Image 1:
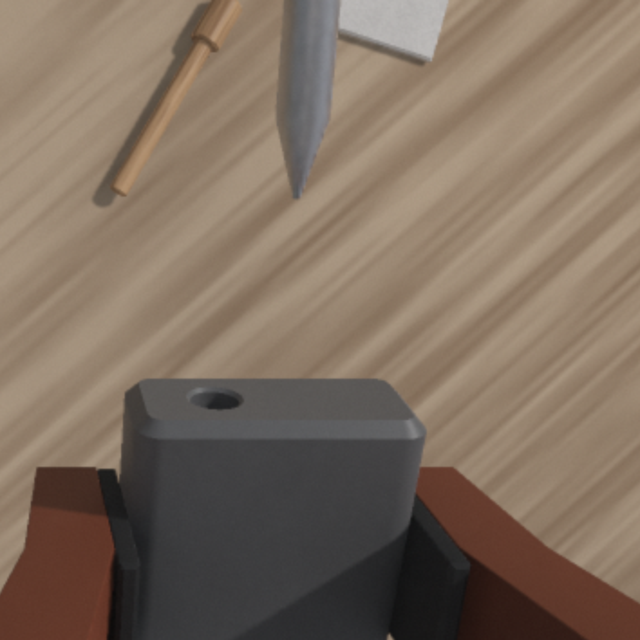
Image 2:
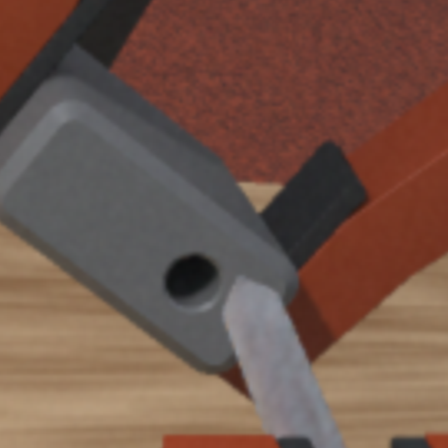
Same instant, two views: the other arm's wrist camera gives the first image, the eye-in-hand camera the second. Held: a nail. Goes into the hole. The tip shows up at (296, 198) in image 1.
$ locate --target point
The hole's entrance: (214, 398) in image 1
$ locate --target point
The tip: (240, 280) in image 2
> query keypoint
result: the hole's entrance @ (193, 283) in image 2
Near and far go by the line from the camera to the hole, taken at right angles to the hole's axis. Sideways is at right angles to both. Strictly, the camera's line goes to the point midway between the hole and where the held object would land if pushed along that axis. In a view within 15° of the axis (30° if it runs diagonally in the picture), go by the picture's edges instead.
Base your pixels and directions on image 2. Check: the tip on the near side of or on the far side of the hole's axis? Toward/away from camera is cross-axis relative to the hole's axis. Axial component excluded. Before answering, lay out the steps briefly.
Image 2: tip at (240, 280), hole at (193, 283)
Image 1: tip at (296, 198), hole at (214, 398)
Let g be the gap along the axis, d the offset away from image 2's camera, and s the offset to the right in image 2
s ≈ 3.5 mm
In image 2 it looks 1.5 mm out along the axis: 0.33 g + 0.94 d - 0.03 s = 1.5
In image 1 it looks 18.2 mm out along the axis: 0.92 g + 0.07 d - 0.39 s = 18.2
Solving: g = 21.7 mm, d = -5.9 mm
Final answer: near side

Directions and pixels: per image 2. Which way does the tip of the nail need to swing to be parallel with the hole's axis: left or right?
left

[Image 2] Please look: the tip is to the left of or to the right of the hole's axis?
right

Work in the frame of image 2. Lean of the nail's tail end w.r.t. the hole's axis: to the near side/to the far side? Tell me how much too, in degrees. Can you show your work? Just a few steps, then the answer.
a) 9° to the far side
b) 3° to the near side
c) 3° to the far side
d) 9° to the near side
If it were straight, the nail would be seen about 20° from end-on
It's seen about 23° from end-on
Its tail end leans 23 - 20 = 3° to the far side, so its tip points to the near side
Final answer: c
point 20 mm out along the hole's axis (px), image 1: (234, 202)
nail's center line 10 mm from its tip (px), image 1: (305, 80)
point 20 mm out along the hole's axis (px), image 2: (230, 355)
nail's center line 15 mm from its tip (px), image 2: (269, 353)
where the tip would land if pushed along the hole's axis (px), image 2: (198, 208)
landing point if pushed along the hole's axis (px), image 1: (269, 421)

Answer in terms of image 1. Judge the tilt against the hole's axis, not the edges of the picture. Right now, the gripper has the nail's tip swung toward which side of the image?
Right

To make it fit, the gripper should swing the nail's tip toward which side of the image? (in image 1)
Left
